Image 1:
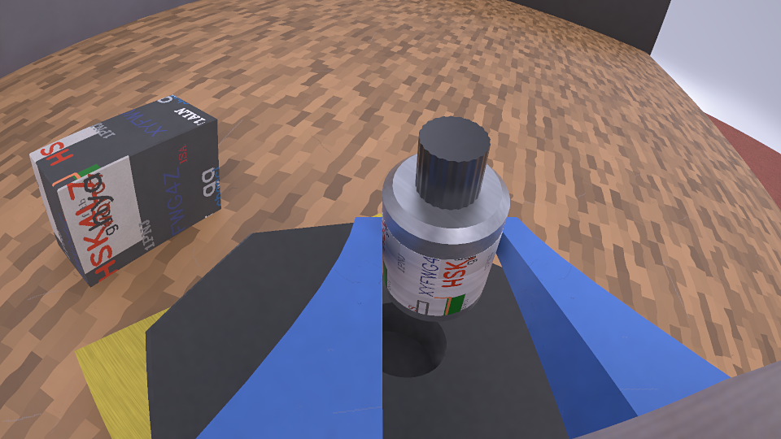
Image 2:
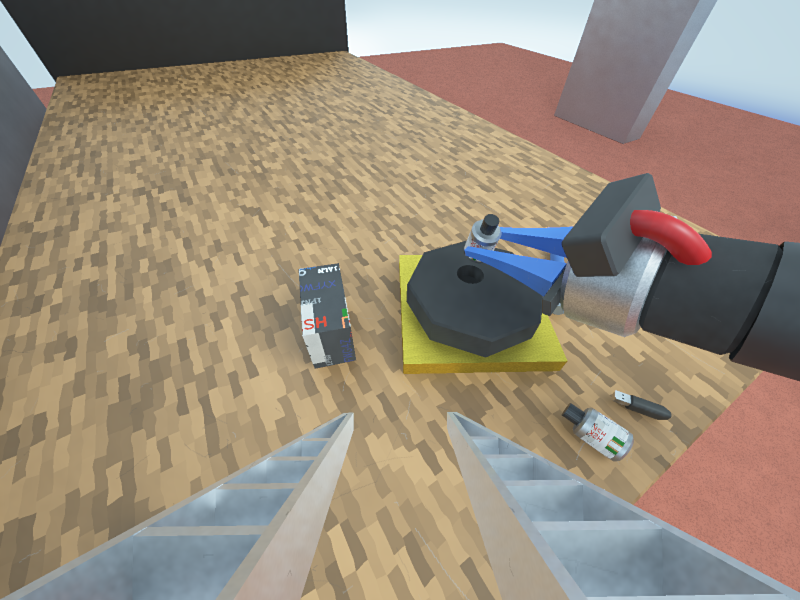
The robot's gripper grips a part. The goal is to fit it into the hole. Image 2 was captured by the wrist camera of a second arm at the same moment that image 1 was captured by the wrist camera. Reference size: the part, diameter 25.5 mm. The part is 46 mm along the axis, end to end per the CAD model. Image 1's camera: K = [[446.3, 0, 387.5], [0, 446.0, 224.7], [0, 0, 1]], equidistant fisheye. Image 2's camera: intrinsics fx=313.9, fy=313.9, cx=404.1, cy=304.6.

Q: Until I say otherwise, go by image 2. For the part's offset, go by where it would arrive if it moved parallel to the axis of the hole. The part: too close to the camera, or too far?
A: Too far
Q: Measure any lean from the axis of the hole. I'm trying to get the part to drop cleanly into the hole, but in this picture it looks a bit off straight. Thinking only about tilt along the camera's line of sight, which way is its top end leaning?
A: Toward the camera
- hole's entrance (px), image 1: (401, 337)
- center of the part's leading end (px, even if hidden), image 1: (432, 280)
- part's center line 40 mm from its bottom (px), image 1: (451, 163)
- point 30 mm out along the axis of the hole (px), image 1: (426, 265)
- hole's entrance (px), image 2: (470, 274)
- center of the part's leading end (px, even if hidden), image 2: (476, 253)
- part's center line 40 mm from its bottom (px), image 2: (489, 224)
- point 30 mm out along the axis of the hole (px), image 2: (476, 250)
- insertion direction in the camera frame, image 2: [-0.03, 0.66, 0.75]
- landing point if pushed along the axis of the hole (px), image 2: (471, 272)
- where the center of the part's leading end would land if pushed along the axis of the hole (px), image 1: (411, 337)
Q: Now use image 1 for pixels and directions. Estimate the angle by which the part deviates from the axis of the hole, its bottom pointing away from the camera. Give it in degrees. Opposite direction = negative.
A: +13.8
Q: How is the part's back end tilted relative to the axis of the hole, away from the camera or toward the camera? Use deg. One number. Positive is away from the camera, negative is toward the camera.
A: -13.8
